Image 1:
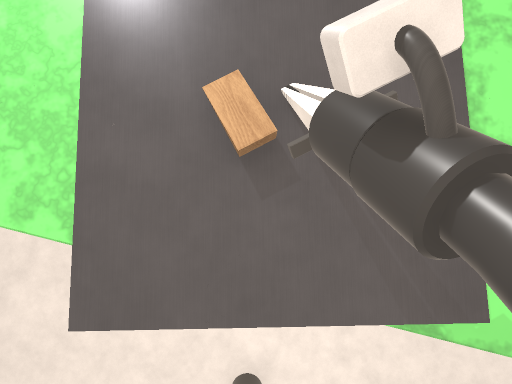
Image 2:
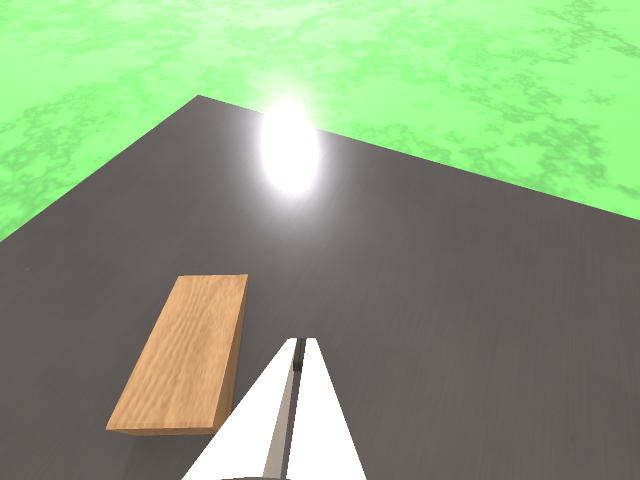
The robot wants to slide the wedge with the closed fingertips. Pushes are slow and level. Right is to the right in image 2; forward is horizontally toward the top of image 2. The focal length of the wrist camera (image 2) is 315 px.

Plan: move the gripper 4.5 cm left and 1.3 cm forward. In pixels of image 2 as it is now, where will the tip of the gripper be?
(222, 319)

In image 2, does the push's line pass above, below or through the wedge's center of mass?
Above it

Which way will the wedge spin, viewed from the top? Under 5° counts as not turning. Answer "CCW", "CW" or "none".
CCW

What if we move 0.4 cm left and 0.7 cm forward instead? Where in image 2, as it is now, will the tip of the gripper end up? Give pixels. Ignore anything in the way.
(295, 328)

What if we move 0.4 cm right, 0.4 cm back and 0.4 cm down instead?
(309, 351)

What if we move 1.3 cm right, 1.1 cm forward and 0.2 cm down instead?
(326, 323)
